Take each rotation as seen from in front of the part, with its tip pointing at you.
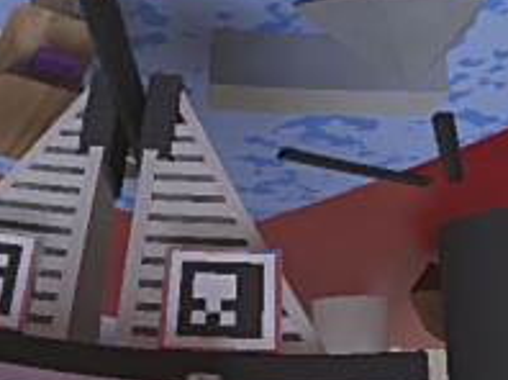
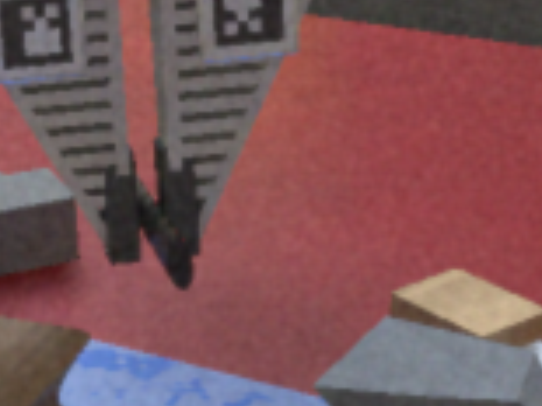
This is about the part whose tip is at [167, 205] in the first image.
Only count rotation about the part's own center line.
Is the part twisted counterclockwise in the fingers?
yes
